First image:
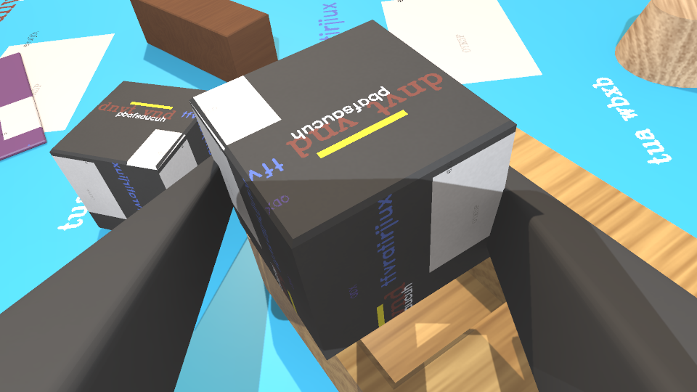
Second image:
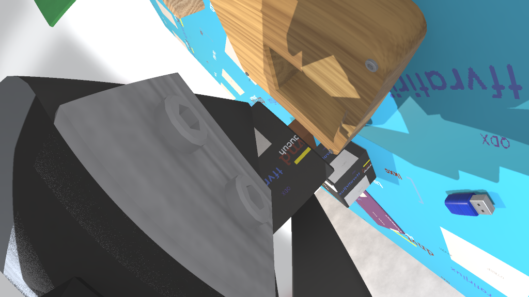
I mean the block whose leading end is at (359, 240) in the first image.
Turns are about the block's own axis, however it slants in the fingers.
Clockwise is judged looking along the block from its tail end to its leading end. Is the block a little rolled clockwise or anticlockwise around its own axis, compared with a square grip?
Anticlockwise

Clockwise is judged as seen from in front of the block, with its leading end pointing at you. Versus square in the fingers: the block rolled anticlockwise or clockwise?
Clockwise

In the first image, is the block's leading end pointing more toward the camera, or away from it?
Away

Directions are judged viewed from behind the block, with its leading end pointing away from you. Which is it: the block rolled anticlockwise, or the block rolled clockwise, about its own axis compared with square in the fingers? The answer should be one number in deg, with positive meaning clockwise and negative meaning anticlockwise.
-32
